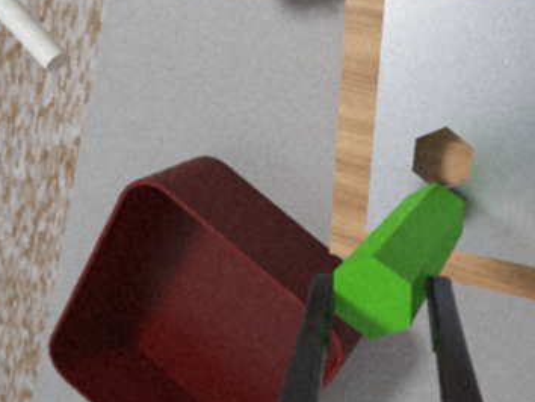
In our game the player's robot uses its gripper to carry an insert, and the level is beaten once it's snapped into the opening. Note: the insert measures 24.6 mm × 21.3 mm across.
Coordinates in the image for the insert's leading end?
(434,214)

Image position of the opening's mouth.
(442,159)

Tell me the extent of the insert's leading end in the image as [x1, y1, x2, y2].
[406, 183, 464, 243]

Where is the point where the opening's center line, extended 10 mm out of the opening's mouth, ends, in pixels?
(435,166)

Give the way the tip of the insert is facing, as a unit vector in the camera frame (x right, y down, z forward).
[0.33, -0.30, 0.90]

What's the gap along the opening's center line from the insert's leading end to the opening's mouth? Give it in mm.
6.6 mm

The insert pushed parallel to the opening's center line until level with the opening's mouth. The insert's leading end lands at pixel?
(439,208)

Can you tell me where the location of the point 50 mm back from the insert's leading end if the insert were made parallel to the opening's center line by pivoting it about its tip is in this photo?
(395,267)

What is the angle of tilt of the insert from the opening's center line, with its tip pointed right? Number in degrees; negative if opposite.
0

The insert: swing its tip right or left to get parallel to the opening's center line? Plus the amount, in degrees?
0°

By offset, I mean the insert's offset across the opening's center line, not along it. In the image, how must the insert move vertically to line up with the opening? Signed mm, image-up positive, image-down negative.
+19.1 mm

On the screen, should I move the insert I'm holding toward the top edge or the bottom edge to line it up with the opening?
top

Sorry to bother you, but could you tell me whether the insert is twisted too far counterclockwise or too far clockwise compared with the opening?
Counterclockwise

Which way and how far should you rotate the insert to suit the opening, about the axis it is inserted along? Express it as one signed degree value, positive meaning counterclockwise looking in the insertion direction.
-4°
